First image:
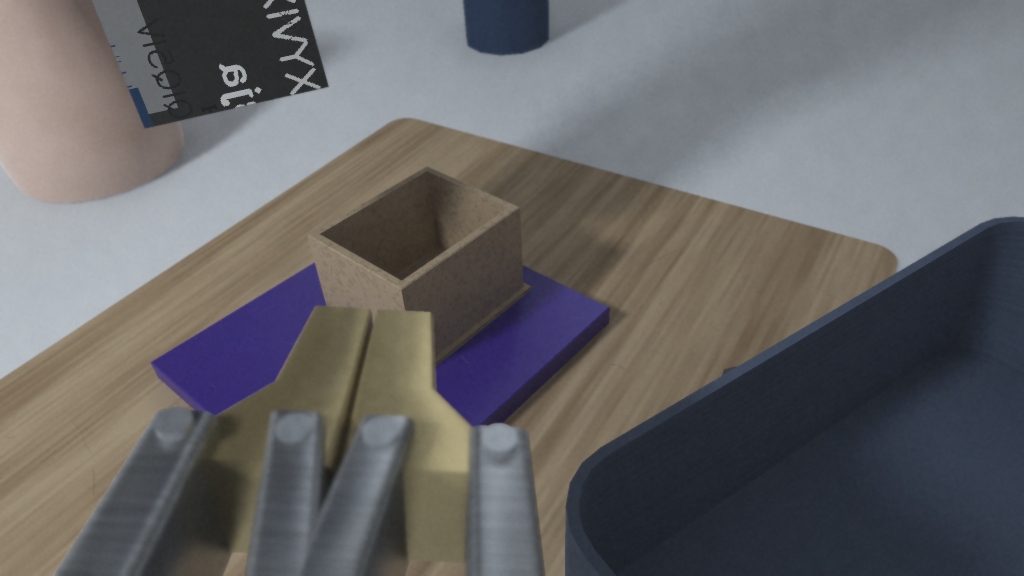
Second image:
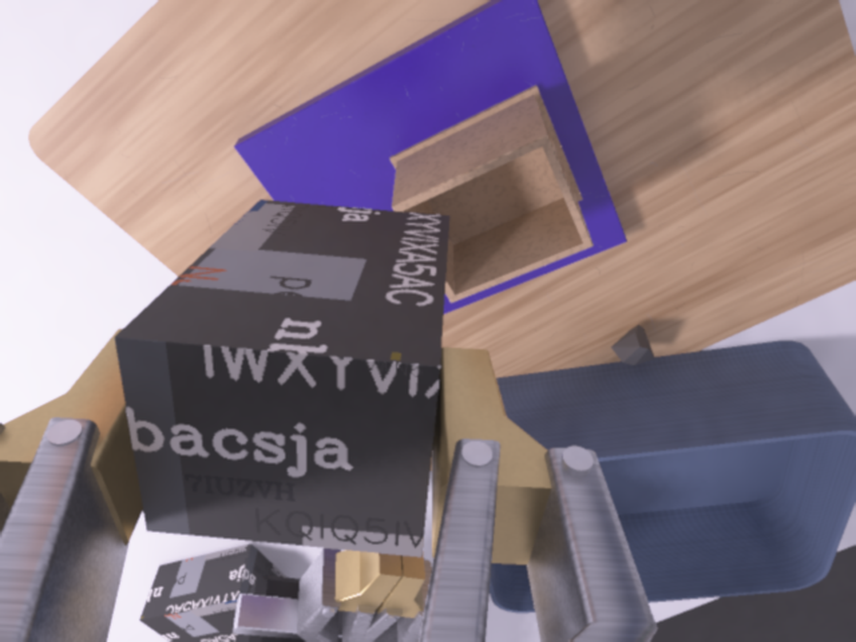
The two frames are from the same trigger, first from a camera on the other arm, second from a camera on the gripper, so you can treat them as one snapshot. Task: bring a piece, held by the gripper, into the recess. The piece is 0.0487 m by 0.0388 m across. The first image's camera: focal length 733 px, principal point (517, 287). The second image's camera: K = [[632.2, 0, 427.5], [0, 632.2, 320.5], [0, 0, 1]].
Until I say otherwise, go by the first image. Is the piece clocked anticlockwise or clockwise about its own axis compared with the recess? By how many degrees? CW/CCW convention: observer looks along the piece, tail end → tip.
31° clockwise
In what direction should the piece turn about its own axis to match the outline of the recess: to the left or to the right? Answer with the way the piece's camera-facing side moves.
Right
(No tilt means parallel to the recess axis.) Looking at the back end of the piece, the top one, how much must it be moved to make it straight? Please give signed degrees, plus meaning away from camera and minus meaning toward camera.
-12°
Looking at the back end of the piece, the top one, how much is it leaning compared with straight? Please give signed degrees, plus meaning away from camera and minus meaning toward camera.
+12°
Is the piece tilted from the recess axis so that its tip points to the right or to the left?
Right
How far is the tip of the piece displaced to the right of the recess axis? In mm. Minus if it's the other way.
-44
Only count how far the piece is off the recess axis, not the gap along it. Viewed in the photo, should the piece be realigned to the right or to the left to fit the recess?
Right
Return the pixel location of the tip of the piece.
(240, 93)
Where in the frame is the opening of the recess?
(415, 220)
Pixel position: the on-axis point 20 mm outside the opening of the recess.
(407, 168)
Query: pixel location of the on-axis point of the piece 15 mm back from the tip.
(222, 40)
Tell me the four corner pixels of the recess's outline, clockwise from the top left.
(319, 233), (426, 171), (508, 207), (401, 280)
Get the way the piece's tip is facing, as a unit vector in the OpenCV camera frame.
[0.16, 0.86, 0.48]
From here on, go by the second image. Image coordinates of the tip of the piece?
(353, 277)
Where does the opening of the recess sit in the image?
(494, 227)
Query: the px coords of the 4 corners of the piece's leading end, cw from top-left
(260, 199), (450, 215), (437, 348), (266, 333)
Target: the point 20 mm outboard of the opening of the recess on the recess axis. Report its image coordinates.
(499, 259)
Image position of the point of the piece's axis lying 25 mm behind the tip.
(336, 318)
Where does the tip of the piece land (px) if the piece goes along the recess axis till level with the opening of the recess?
(368, 191)
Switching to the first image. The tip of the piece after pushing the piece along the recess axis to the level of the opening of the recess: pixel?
(282, 231)
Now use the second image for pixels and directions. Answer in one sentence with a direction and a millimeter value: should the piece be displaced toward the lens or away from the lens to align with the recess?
It should be displaced 13 mm away from the lens.
